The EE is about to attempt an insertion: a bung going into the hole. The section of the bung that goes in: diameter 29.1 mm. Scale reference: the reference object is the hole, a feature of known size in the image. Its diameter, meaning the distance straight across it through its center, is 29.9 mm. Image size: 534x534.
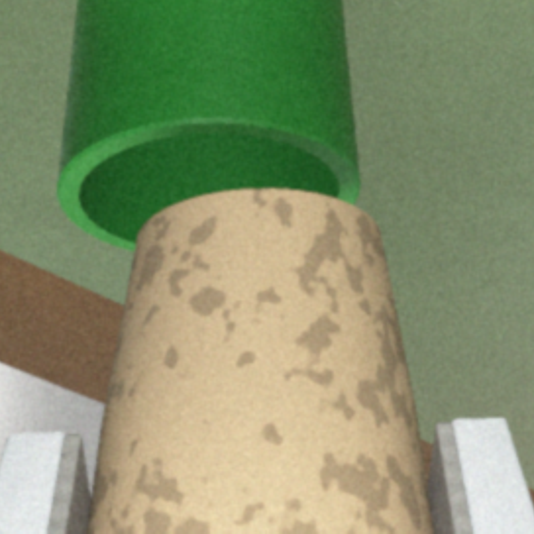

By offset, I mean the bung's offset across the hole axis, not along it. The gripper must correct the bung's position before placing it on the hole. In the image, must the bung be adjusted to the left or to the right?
To the left
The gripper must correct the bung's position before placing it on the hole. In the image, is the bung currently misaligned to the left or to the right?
To the right
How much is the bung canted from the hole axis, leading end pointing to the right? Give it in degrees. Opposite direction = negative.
1
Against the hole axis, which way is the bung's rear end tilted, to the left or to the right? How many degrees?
1° left
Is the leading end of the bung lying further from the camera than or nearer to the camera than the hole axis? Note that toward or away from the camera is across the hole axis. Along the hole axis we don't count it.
nearer
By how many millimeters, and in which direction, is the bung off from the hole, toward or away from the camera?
7.9 mm toward the camera
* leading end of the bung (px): [259, 244]
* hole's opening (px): [210, 198]
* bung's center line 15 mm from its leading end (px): [260, 395]
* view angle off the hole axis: 64°
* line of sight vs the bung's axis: 66°
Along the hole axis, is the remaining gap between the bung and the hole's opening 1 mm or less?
no
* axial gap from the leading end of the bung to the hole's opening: 9.3 mm
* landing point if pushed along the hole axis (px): [257, 164]
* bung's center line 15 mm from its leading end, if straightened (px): [264, 395]
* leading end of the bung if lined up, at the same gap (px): [210, 276]
